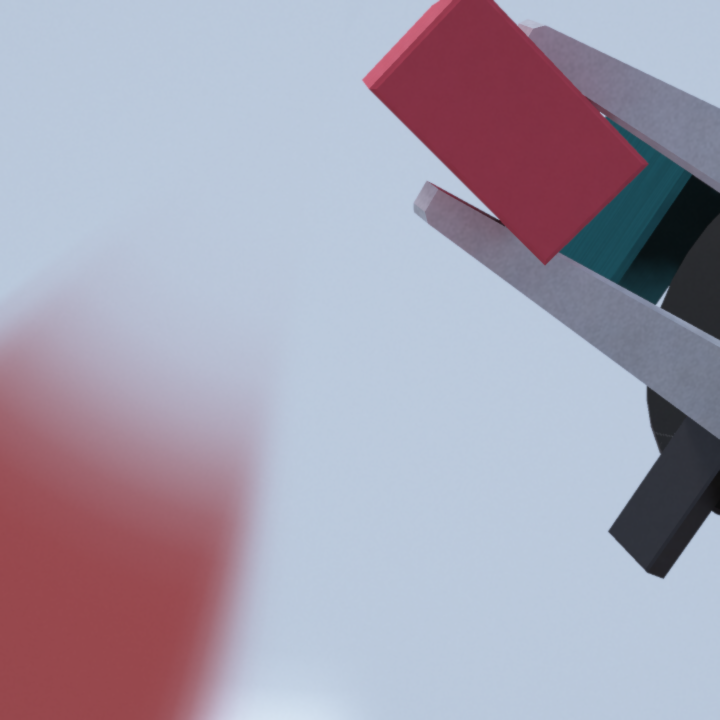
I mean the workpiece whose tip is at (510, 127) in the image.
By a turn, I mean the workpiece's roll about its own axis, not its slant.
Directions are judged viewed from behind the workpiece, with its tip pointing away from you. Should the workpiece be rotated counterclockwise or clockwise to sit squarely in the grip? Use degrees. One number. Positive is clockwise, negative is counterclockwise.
+14
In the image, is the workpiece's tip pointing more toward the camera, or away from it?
Toward
